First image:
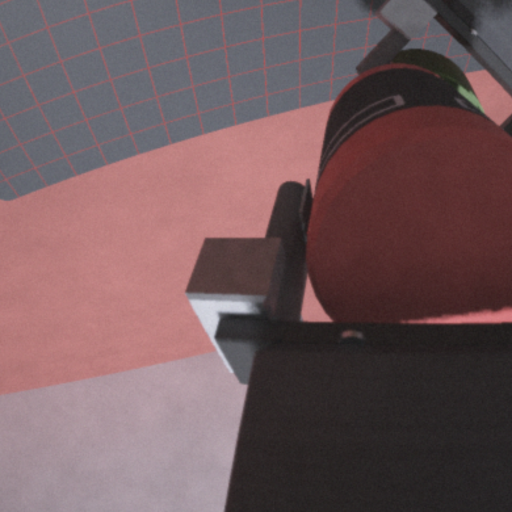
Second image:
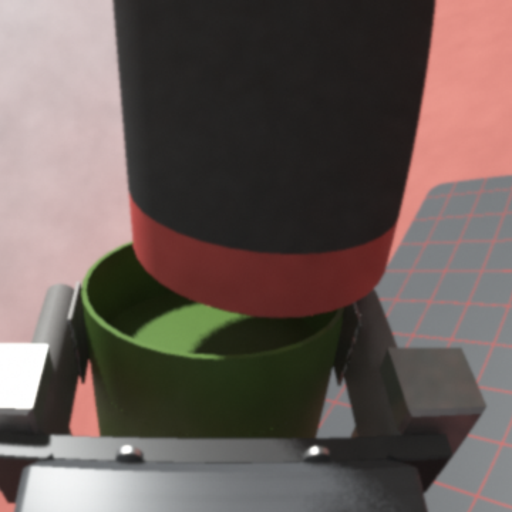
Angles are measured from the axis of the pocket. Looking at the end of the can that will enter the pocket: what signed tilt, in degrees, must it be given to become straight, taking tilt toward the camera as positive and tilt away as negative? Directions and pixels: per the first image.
6°
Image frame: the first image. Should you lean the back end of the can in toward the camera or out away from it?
away
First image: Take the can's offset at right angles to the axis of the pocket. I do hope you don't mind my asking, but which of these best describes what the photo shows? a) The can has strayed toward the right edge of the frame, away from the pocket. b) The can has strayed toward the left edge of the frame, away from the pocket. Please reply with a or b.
b
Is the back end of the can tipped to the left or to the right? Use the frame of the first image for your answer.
right
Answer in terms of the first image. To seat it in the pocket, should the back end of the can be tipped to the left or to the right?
left
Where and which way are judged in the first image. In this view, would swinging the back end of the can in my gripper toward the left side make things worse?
No
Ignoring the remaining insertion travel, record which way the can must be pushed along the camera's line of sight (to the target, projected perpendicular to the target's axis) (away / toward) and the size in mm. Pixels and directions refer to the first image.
Away, 7 mm
